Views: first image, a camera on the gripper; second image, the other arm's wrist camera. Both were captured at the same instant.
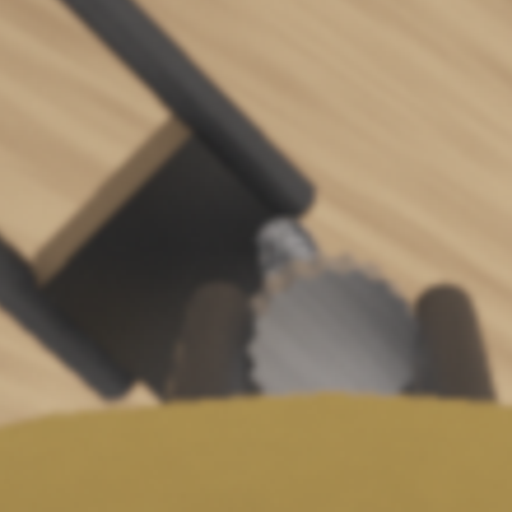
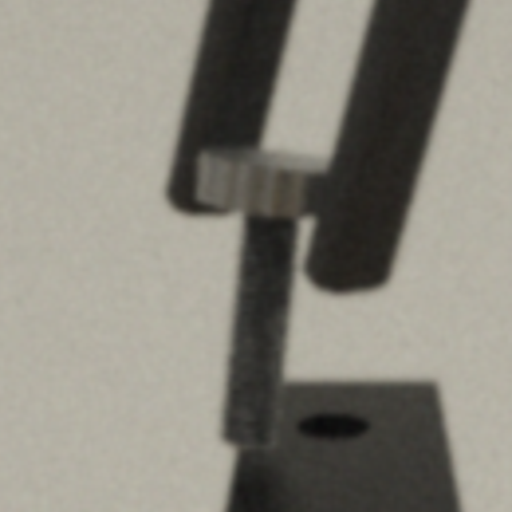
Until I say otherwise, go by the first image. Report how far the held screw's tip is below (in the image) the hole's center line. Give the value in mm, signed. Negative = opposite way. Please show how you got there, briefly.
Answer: Tip at (285, 247), hole at (282, 357)
Gap along the axis ≈ 1.9 mm
Pushed straight in, it lands at (282, 243)
Its miss has a component of 114.1 px toward the top of the picture
Scale that way ≈ 9.72 px/mm
Offset = 114.1 / 9.72 = 11.7 mm
=> -11.7
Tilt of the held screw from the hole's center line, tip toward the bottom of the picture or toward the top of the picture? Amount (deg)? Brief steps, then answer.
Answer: Tip at (285, 247)
20 mm back along its center line: (320, 318)
If it were straight, that would be at (329, 288)
The difference has a component of 30.3 px toward the bottom of the picture
At about 11.29 px/mm, that's 30.3 / 11.29 = 2.7 mm
Its back end leans asin(2.7 / 20) = 8° that way, so its tip points toward the top of the picture
=> 8° up
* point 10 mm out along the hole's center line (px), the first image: (301, 383)
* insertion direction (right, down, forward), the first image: [-0.21, -0.20, 0.96]
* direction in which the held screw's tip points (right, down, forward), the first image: [-0.17, -0.33, 0.93]
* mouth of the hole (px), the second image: (333, 426)
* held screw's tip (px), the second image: (248, 440)
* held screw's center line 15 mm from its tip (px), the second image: (263, 290)
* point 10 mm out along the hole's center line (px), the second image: (332, 334)
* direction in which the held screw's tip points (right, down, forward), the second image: [-0.12, 0.91, 0.40]
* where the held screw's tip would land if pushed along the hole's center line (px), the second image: (248, 458)
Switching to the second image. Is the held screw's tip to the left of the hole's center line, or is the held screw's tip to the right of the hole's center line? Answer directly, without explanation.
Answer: left
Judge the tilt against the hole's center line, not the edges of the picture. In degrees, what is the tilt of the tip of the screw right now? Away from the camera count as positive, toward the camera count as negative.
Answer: -4°
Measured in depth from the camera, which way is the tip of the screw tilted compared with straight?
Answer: Toward the camera
